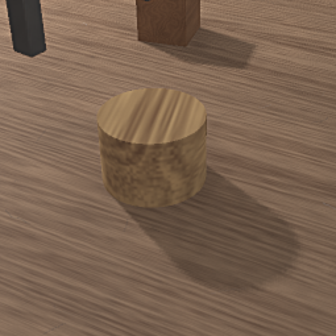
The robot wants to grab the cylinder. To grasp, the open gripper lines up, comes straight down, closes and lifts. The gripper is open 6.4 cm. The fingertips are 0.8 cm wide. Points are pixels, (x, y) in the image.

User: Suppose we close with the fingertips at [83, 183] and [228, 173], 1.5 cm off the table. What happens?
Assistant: A finger catches its edge, and pushes it aside.
